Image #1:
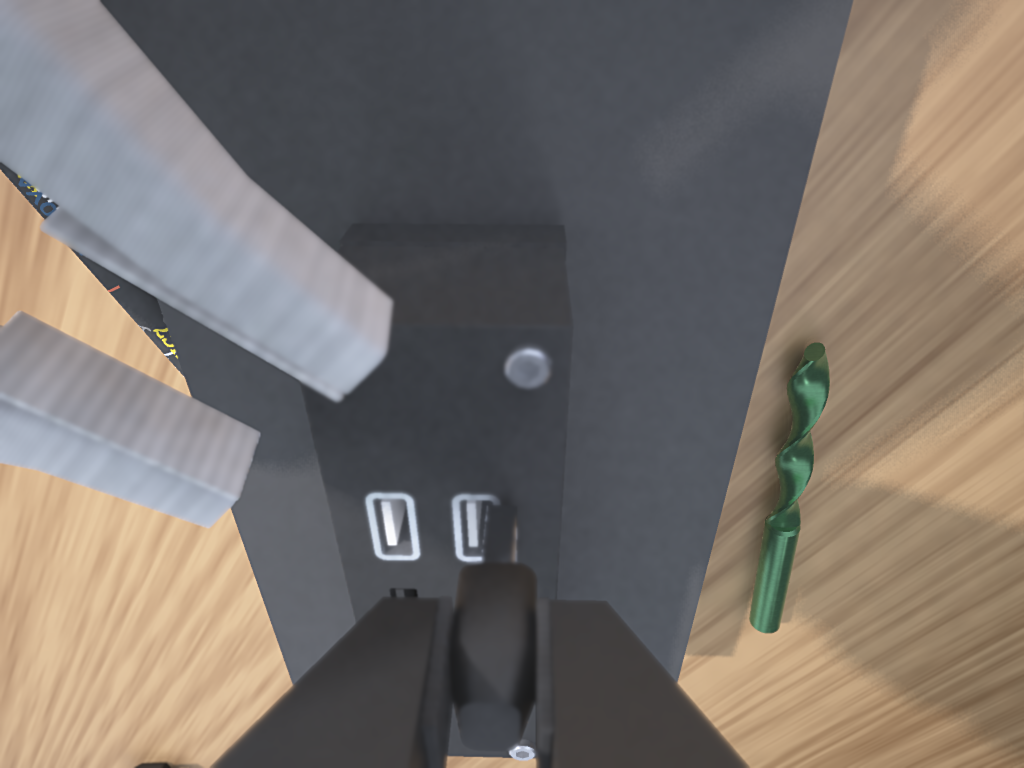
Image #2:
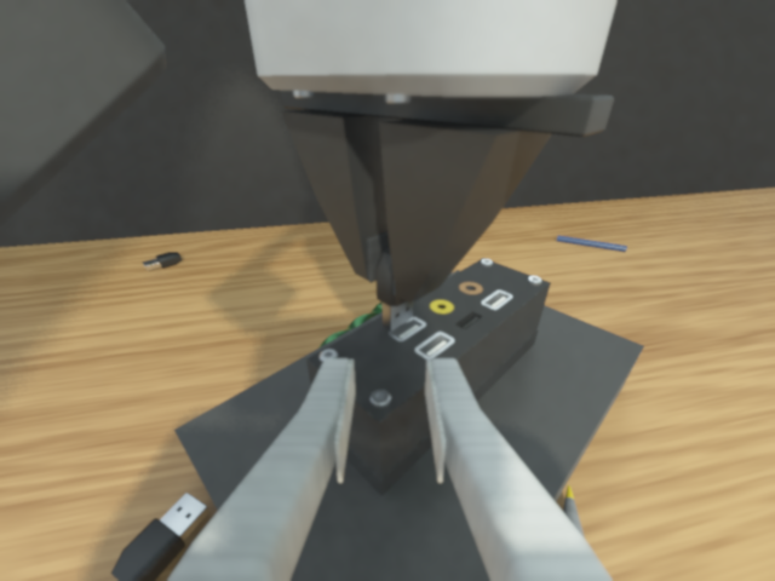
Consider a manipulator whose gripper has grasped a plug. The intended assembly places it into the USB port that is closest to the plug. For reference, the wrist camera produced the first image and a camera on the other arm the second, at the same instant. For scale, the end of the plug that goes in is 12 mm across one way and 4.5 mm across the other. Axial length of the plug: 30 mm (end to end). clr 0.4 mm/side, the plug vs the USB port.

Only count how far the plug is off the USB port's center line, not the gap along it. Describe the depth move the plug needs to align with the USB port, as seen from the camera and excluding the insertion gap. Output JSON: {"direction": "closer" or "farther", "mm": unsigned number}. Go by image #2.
{"direction": "closer", "mm": 2}

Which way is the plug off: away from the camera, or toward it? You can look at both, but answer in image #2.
away

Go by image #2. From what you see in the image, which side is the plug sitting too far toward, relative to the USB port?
The left
